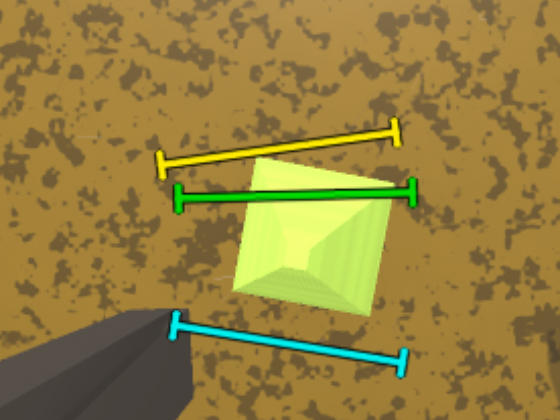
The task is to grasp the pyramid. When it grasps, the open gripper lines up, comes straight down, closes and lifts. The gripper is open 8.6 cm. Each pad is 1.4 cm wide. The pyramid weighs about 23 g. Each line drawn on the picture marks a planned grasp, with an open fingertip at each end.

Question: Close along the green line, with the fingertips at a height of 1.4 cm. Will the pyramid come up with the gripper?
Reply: No
